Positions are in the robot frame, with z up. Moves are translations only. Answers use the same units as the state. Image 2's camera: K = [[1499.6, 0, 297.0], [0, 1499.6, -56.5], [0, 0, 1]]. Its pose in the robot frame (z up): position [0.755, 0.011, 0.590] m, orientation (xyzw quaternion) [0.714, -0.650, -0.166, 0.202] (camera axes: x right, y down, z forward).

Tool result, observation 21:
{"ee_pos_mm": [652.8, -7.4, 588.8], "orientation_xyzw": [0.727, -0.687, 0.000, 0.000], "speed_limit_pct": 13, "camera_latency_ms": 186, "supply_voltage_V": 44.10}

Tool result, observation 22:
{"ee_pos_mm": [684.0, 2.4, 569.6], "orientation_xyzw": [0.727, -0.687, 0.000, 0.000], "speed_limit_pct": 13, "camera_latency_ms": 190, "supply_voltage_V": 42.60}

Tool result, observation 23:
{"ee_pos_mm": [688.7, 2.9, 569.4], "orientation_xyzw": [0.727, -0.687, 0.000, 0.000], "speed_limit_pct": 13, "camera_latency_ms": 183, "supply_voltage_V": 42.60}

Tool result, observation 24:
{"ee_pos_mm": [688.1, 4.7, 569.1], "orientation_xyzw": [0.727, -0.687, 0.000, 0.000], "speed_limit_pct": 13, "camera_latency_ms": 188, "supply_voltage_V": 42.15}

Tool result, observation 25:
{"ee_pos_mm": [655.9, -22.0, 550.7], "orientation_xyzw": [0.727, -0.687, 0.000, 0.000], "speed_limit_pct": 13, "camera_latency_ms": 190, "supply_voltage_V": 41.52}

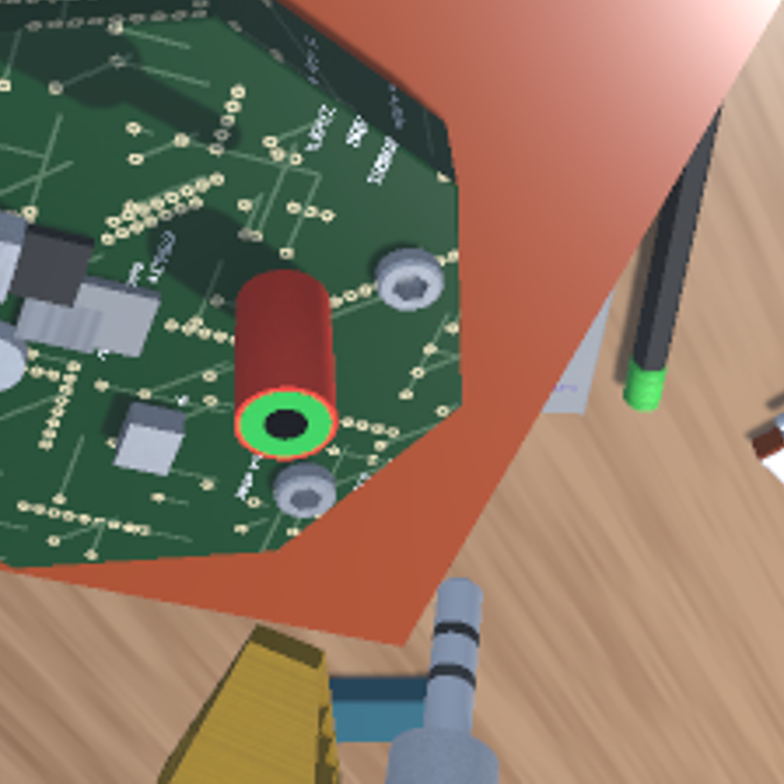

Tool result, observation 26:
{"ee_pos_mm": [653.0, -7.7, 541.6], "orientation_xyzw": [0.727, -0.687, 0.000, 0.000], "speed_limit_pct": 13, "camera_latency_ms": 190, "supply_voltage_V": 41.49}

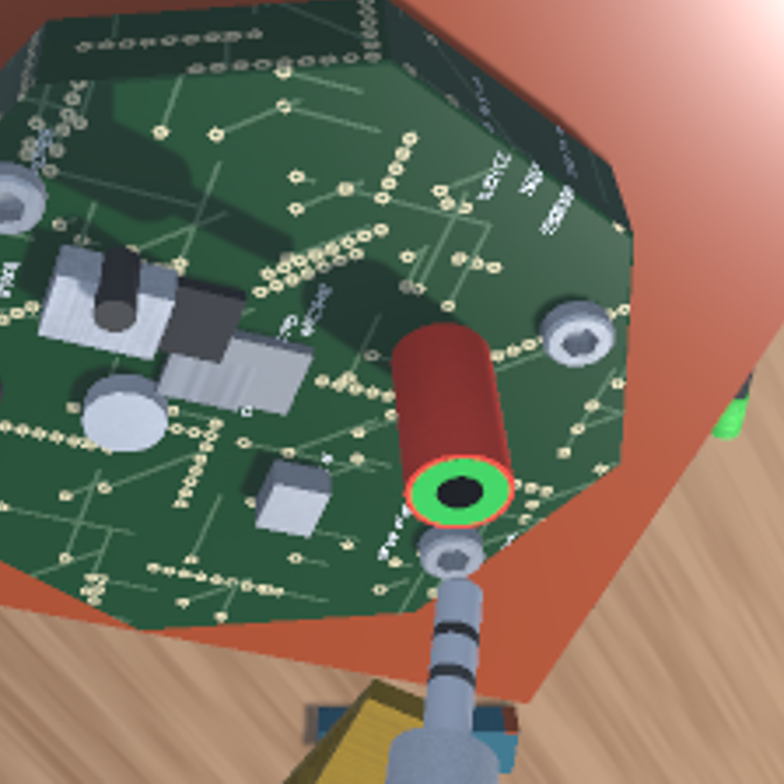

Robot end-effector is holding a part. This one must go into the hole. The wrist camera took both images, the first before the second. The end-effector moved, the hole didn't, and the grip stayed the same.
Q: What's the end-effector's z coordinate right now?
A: 541.6
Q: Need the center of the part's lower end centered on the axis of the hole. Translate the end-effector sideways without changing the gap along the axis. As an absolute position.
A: [652.7, -8.8, 541.6]
